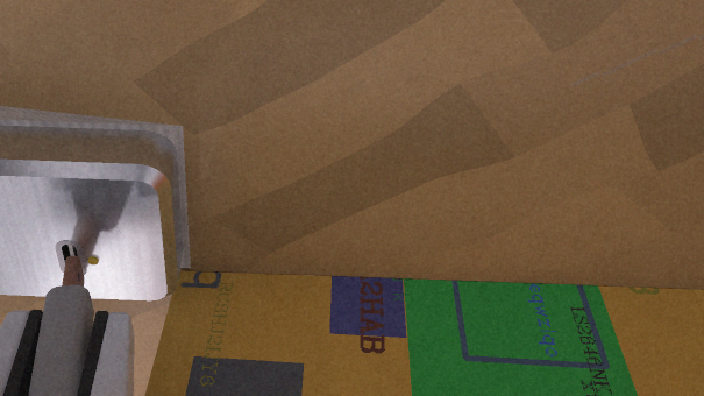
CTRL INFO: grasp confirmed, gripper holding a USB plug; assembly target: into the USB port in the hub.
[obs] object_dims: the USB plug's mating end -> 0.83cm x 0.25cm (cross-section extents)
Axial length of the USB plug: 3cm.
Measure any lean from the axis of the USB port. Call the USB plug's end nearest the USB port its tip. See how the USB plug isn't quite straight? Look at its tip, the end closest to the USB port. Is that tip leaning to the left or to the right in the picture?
Left

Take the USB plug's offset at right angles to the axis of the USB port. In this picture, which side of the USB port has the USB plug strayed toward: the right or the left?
It has strayed toward the right.

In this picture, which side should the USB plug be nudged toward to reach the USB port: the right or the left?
It should be nudged toward the left.

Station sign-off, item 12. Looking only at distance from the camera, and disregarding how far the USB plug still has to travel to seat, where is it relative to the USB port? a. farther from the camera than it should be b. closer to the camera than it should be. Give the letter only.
a
